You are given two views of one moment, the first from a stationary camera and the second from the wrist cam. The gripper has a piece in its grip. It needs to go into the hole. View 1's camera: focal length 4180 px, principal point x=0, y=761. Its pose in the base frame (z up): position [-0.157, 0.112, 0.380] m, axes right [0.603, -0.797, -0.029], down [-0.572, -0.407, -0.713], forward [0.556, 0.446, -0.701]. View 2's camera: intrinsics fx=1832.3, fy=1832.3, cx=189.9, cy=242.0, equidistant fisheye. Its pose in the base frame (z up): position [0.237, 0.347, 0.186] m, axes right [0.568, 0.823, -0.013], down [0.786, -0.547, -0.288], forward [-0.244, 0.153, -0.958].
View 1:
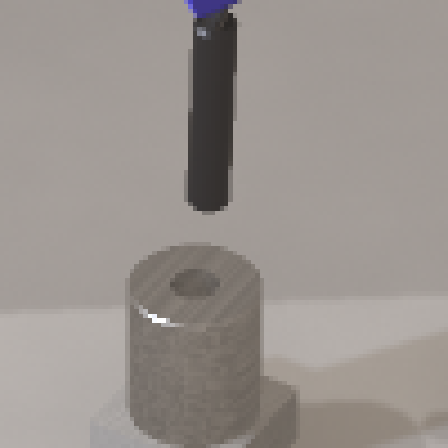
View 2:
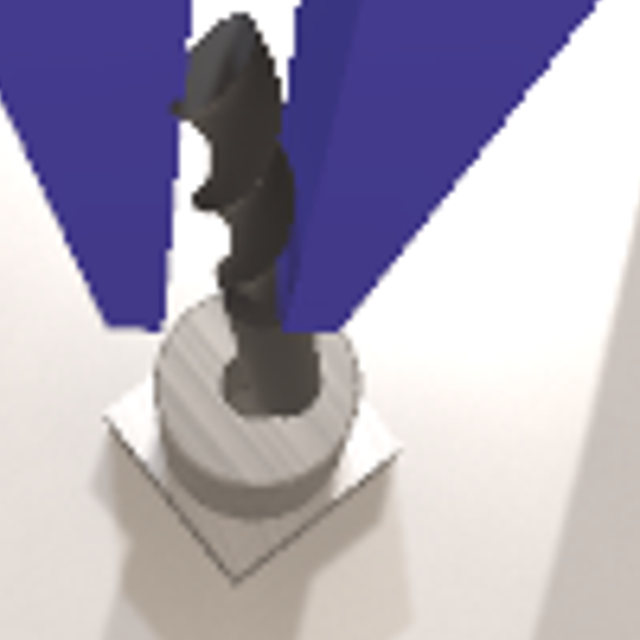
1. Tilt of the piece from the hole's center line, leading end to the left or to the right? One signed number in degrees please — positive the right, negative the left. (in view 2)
5

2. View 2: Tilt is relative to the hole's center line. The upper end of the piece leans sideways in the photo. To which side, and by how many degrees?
Left, 5°

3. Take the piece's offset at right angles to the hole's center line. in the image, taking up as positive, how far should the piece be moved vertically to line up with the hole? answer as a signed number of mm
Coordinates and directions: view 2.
+2.6 mm

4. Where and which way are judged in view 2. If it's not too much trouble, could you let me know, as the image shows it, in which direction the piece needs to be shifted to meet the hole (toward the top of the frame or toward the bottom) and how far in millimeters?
Toward the top of the frame, 2.6 mm
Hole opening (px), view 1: x=195, y=283
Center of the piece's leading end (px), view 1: x=208, y=200
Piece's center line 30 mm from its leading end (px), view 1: x=215, y=24
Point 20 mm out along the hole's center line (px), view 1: x=195, y=164
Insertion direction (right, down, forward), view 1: [0.03, 0.71, 0.70]
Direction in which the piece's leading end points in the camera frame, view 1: [0.01, 0.65, 0.76]
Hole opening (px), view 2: x=257, y=384
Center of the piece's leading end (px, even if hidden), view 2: x=286, y=383
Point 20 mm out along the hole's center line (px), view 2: x=263, y=329
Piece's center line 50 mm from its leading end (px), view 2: x=242, y=188
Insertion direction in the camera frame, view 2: [0.01, 0.29, 0.96]
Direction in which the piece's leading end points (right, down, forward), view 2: [0.10, 0.29, 0.95]
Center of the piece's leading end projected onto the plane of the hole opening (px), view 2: x=281, y=412
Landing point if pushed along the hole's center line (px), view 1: x=207, y=271
